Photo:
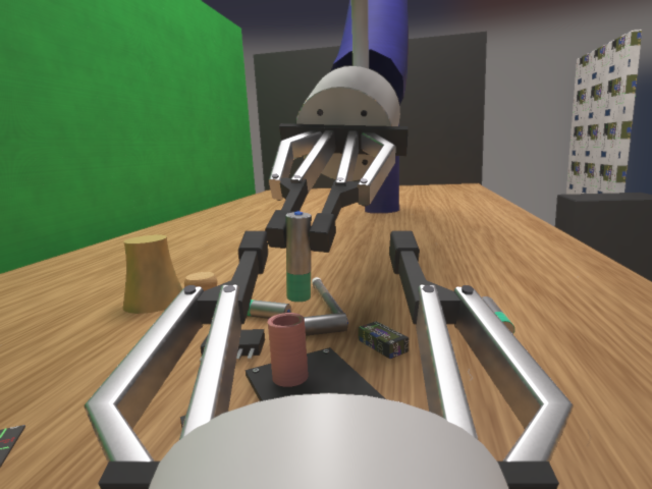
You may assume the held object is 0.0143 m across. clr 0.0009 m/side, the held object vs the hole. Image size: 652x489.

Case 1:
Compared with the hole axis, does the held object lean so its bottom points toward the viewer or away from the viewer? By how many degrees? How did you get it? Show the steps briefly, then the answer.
If it were straight, the held object would be seen about 70° from end-on
It's seen about 66° from end-on
Its top leans 70 - 66 = 4° toward the viewer, so its bottom points away from the viewer
So: Away, 4°
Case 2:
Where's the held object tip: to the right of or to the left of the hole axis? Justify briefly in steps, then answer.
Bottom at [298, 297], hole at [285, 319]
Gap along the axis ≈ 12.0 mm
Pushed straight in, it lands at [300, 316]
Its miss has a component of 14.2 px to the right
Scale that way ≈ 1.7 px/mm
Offset = 14.2 / 1.7 = 8.4 mm
So: Right
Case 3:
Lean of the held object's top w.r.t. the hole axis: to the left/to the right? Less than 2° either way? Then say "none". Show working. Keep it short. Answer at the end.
Bottom at [298, 297]
50 mm back along its center line: [298, 214]
If it were straight, that would be at [292, 213]
The difference has a component of 5.5 px to the right
At about 1.79 px/mm, that's 5.5 / 1.79 = 3.1 mm
Its top leans asin(3.1 / 50) = 4° that way, so its bottom points to the left
So: Right
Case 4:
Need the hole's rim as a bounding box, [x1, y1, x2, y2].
[272, 314, 299, 325]
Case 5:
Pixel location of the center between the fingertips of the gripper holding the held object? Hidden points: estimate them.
[297, 240]
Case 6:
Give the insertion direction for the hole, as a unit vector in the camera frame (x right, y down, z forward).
[0.05, 0.97, 0.22]
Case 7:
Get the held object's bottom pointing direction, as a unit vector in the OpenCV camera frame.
[-0.02, 0.96, 0.29]
